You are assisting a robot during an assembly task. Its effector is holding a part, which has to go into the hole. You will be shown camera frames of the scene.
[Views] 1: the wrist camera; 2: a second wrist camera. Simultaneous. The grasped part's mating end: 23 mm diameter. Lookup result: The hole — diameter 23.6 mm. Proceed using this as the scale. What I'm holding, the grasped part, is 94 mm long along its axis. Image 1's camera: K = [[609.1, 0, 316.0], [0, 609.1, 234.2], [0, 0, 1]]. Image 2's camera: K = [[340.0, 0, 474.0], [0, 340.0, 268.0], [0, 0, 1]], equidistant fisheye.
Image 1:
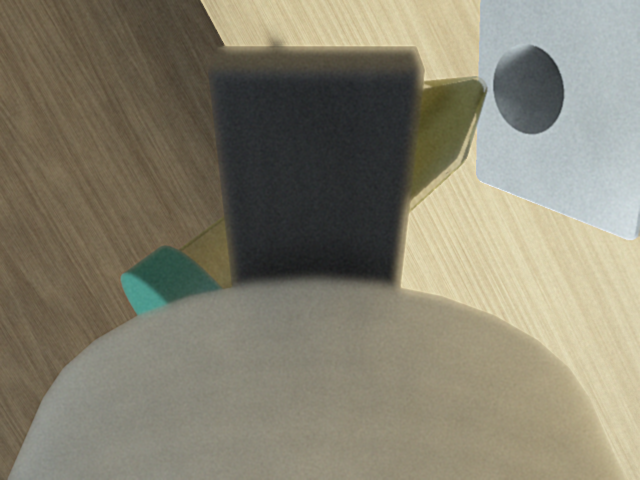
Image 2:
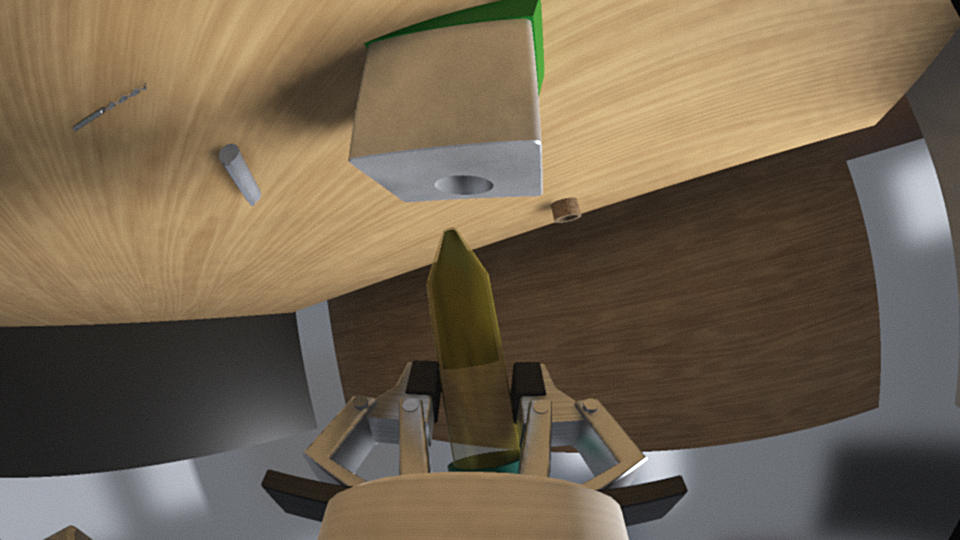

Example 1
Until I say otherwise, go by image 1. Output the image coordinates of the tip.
[477, 87]

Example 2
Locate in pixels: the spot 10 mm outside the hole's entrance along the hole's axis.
[498, 98]

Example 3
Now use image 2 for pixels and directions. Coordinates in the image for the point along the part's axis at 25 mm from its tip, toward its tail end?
[459, 291]

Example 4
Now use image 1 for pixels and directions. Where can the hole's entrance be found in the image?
[526, 90]

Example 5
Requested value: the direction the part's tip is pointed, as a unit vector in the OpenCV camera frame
[0.68, -0.57, 0.46]

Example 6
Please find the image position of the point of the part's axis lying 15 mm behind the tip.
[441, 116]

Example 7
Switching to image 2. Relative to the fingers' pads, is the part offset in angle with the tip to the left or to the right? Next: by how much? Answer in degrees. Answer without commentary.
Left, 10°

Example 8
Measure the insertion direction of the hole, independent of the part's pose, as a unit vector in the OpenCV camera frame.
[0.01, -1.00, 0.10]

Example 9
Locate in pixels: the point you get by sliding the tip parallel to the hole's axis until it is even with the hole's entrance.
[451, 185]

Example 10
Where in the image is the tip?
[449, 230]

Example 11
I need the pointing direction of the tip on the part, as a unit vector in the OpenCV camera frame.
[-0.16, -0.93, 0.34]

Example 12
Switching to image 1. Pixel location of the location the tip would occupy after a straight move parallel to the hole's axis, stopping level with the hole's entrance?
[530, 71]

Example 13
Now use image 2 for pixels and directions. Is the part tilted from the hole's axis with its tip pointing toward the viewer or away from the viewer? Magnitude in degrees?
Away, 15°

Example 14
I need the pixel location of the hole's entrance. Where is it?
[464, 185]

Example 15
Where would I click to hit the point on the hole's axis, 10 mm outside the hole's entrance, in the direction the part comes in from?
[463, 209]

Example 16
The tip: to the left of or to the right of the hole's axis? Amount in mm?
Left, 5.1 mm

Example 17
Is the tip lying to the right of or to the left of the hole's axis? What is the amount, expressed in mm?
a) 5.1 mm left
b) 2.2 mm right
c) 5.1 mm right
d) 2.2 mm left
a
